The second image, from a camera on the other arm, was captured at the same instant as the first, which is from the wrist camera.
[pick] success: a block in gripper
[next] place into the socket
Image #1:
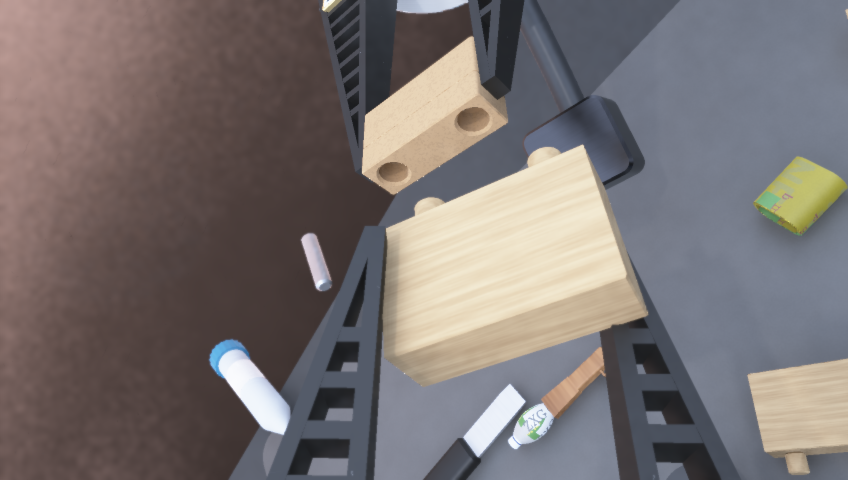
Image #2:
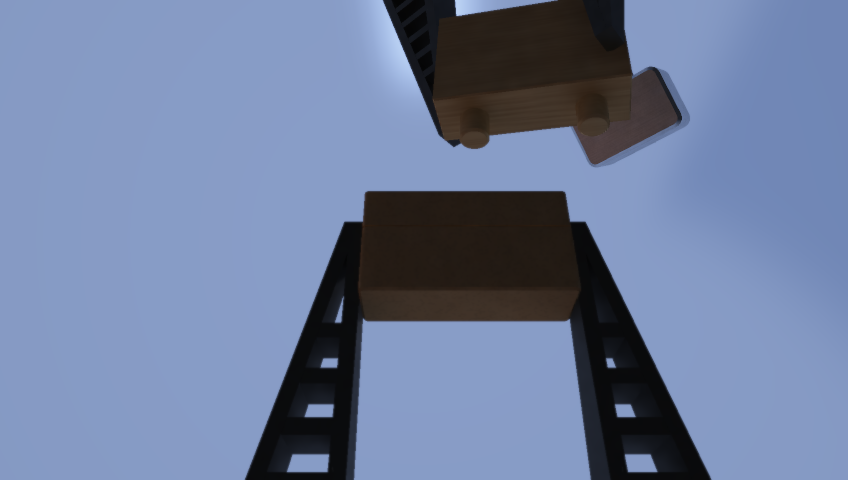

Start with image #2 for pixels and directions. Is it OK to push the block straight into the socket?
Not yet. Swing the block's tail end 4° left, pivoting on its leading end. Turn it 13° counterclockwise, as seen from its tail end. Shift the block 17.2 mm left and 5.4 mm to the near side. Then slide it straight in.
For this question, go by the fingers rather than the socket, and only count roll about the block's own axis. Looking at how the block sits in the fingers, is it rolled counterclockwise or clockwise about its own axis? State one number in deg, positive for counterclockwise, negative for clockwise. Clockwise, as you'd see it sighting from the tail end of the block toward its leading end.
28
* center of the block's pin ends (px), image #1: [485, 183]
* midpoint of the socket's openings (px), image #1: [432, 149]
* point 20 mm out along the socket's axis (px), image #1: [433, 206]
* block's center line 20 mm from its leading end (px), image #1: [497, 251]
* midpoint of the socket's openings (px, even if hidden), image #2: [463, 209]
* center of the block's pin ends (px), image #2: [532, 133]
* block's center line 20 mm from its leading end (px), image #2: [530, 78]
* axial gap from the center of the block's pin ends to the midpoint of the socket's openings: 25.0 mm
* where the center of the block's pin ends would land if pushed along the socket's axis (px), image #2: [543, 216]
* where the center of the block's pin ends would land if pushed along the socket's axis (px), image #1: [477, 109]
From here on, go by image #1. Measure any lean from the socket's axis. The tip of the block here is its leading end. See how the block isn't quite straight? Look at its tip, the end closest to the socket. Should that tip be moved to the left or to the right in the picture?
Right
